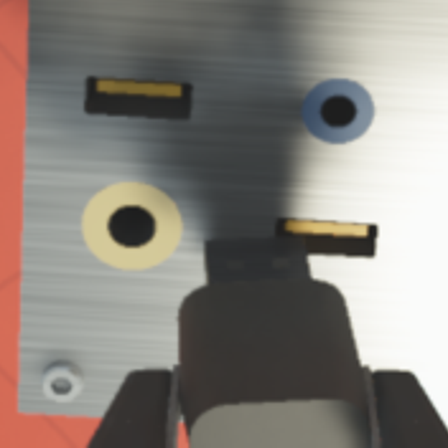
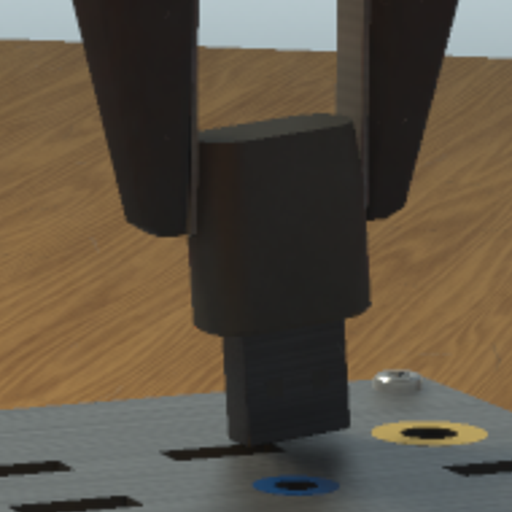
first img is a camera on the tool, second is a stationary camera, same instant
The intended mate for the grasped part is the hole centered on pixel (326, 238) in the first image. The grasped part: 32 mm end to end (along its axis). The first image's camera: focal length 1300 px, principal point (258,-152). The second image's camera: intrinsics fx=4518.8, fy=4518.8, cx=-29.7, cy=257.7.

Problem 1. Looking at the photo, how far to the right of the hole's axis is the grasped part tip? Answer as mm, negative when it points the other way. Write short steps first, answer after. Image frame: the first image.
Tip at (254,253), hole at (326,238)
Gap along the axis ≈ 0.6 mm
Pushed straight in, it lands at (254,250)
Its miss has a component of 72.6 px to the left
Scale that way ≈ 8.38 px/mm
Offset = 72.6 / 8.38 = 8.7 mm
Answer: -8.7
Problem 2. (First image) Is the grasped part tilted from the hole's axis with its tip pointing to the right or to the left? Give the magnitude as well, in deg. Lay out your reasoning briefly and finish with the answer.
Tip at (254,253)
30 mm back along its center line: (277,427)
If it were straight, that would be at (253,427)
The difference has a component of 24.5 px to the right
At about 10.32 px/mm, that's 24.5 / 10.32 = 2.4 mm
Its back end leans asin(2.4 / 30) = 5° that way, so its tip points to the left
Answer: Left, 5°
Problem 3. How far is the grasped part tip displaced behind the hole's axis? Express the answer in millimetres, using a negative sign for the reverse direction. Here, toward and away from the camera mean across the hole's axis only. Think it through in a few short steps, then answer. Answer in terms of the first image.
The first image: tip at (254,253), hole at (326,238)
The second image: tip at (289,434), hole at (223,451)
Let g be the gap along the axis, d the offset away from the first image's camera, and s the offset to the right in the first image
s ≈ -8.7 mm
In the first image it looks 1.0 mm out along the axis: 0.53 g + 0.85 d + 0.04 s = 1.0
In the second image it looks 1.8 mm out along the axis: 0.98 g + 0.18 d - 0.11 s = 1.8
Solving: g = 0.6 mm, d = 1.2 mm
Answer: 1.2
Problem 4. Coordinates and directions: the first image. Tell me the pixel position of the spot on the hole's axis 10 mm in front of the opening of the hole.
(330,287)
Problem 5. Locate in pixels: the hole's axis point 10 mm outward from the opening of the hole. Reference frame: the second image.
(224,353)
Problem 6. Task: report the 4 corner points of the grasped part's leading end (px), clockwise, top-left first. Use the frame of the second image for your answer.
(227,440), (329,420), (352,428), (249,448)
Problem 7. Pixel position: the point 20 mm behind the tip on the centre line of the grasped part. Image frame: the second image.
(277,242)
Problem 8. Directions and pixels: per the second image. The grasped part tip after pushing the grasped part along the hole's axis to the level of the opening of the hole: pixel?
(289,440)
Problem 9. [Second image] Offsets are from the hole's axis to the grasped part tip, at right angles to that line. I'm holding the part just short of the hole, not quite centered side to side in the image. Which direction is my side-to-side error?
Rightward.
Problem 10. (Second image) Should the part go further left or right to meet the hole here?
left
